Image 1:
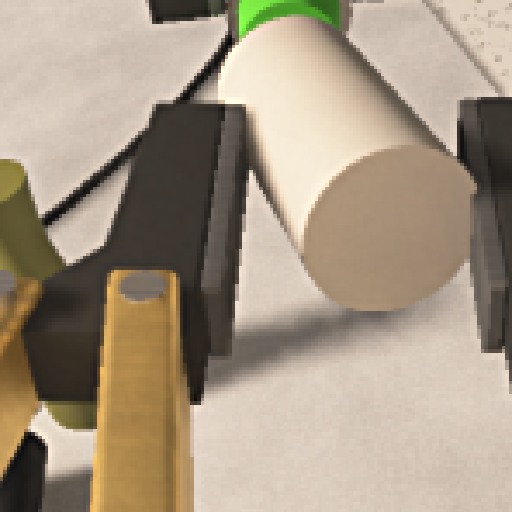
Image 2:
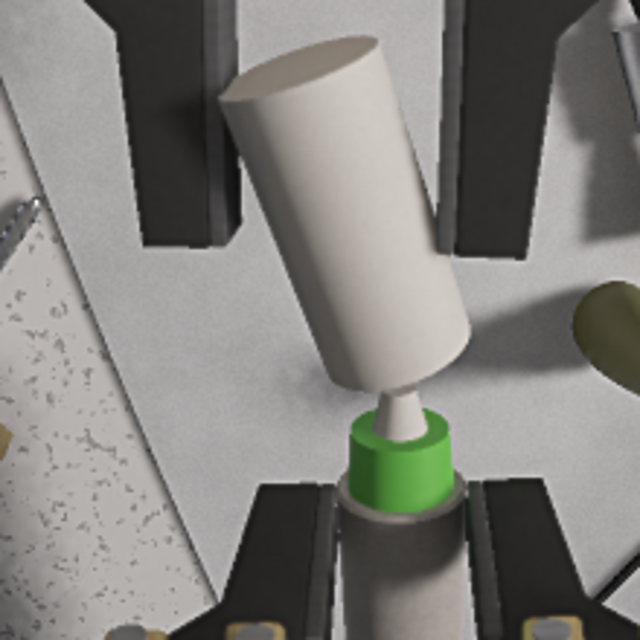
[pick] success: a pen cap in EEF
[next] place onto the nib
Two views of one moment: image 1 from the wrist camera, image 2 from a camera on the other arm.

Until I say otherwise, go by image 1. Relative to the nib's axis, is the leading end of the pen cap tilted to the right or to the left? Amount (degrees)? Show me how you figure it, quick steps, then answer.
Leading end at x=290, y=86
30 mm back along its center line: x=359, y=183
If it were straight, that would be at x=292, y=218
The difference has a component of 67.1 px to the right
At about 8.55 px/mm, that's 67.1 / 8.55 = 7.8 mm
Its back end leans asin(7.8 / 30) = 15° that way, so its leading end points to the left
Answer: 15 deg left
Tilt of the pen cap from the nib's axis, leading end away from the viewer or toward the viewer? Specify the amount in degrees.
8 deg away
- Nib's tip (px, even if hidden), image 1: x=290, y=67
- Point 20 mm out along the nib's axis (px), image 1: x=292, y=145
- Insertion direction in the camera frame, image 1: [-0.05, -0.49, 0.87]
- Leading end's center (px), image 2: x=398, y=348
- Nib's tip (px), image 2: x=398, y=388
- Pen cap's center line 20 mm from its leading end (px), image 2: x=353, y=221
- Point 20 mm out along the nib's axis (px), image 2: x=395, y=254
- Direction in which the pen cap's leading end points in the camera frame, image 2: [0.30, 0.78, 0.54]
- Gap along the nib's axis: 6.5 mm
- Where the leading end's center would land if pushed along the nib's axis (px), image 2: x=399, y=391
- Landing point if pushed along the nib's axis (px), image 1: x=289, y=62
